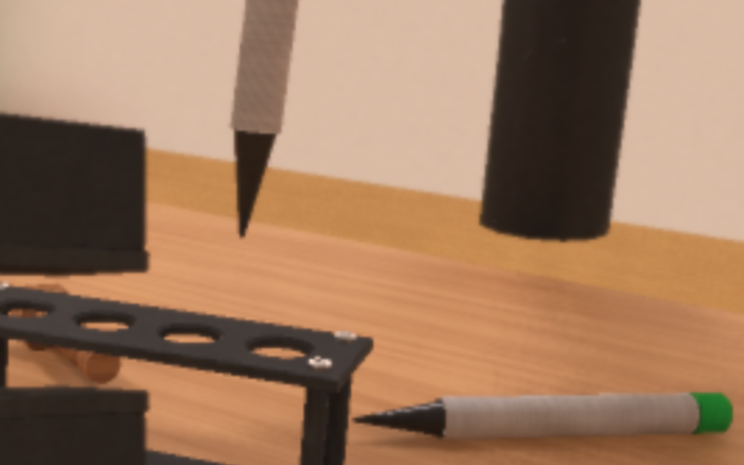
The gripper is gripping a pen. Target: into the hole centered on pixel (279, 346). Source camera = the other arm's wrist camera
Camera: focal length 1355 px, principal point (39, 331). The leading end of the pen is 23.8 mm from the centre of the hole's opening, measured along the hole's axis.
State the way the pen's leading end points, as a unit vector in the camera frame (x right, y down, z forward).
[-0.09, 0.97, 0.23]
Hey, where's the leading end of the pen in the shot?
(241, 237)
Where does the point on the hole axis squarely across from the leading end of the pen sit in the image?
(286, 241)
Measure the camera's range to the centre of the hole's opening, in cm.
30.5 cm
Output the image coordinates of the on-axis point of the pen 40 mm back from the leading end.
(265, 52)
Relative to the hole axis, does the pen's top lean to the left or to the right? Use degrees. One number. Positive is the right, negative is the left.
4
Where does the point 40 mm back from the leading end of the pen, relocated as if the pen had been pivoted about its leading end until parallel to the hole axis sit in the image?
(253, 52)
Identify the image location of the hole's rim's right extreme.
(311, 348)
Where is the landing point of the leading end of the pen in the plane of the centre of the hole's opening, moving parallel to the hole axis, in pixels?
(235, 340)
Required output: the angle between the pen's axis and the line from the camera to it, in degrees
81°
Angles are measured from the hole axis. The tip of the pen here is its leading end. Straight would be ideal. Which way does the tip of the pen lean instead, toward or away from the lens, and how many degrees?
Toward the lens, 4°
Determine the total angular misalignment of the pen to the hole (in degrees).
6°
